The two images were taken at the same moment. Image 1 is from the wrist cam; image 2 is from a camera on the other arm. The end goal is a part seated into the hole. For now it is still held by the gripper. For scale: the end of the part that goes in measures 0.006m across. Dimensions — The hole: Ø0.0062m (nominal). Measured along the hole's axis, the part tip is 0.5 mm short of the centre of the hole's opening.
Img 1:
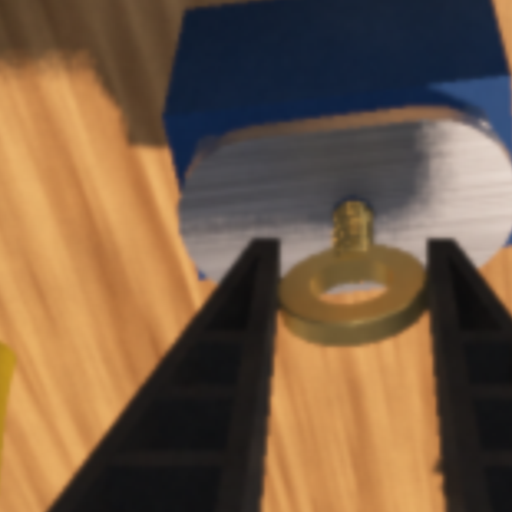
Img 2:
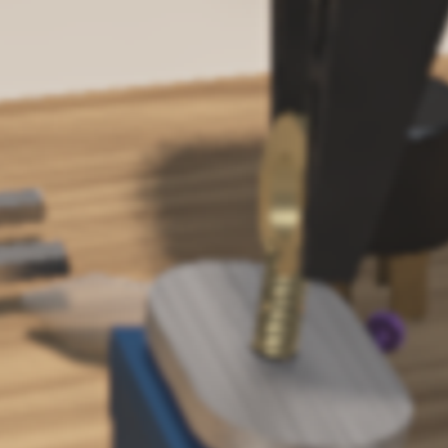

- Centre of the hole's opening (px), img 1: (353, 216)
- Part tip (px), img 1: (353, 217)
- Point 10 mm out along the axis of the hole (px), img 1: (353, 250)
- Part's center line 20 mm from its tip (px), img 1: (353, 290)
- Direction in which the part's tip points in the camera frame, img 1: [0.00, -0.52, 0.86]
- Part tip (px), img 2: (274, 346)
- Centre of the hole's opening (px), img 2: (273, 350)
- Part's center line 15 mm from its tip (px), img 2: (291, 238)
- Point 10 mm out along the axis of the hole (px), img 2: (285, 278)
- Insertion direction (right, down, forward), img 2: [-0.17, 0.91, 0.38]
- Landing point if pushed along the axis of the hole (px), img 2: (273, 350)
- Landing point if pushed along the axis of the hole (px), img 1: (353, 216)
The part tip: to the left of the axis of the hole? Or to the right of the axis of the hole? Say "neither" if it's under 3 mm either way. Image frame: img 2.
neither
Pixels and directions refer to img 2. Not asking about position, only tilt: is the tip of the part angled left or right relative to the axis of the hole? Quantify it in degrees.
0 degrees
